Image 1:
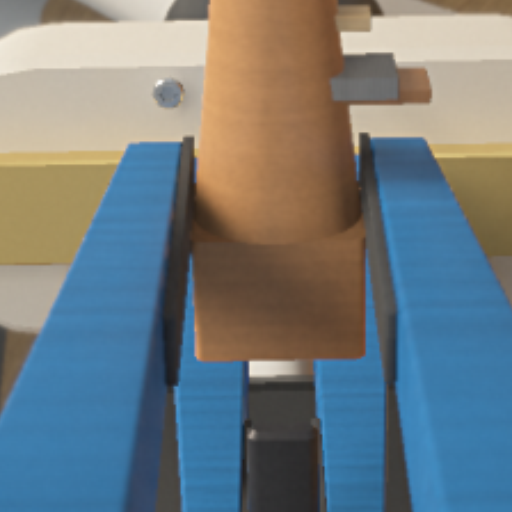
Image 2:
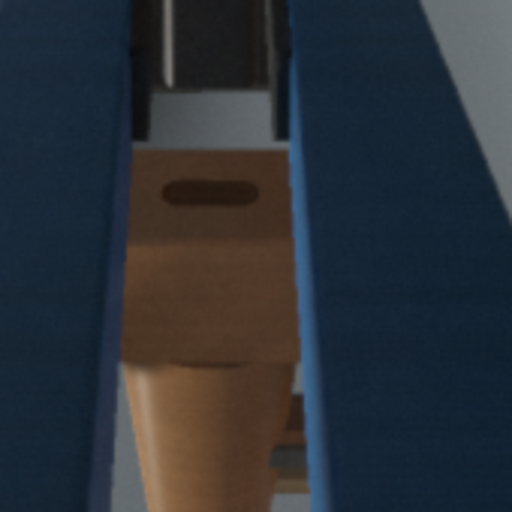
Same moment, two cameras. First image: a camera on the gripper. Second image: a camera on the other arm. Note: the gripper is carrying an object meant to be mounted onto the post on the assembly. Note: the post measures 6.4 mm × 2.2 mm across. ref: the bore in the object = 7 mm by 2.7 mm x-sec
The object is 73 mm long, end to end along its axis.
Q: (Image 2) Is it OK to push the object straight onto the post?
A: Yes. It's lined up and straight, so slide it straight on.
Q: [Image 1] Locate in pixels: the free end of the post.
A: [282, 427]
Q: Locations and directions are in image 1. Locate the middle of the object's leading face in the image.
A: [280, 331]
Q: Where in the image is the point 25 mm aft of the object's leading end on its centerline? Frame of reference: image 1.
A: [274, 59]
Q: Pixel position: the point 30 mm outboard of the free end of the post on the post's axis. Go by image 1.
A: [276, 114]
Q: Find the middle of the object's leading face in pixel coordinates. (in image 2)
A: [210, 193]
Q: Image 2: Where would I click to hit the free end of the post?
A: [210, 83]
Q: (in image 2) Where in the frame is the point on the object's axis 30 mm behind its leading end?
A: [209, 490]
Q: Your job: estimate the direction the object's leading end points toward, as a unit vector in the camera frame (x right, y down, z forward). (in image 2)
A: [0.00, -0.87, -0.48]
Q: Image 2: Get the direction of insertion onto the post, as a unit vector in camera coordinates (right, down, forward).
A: [0.00, -0.87, -0.49]
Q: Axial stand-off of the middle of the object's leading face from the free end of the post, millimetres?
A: 10 mm
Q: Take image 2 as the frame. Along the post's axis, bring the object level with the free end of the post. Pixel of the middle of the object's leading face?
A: [210, 82]
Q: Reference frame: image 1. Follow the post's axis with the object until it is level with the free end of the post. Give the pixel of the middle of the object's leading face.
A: [282, 427]
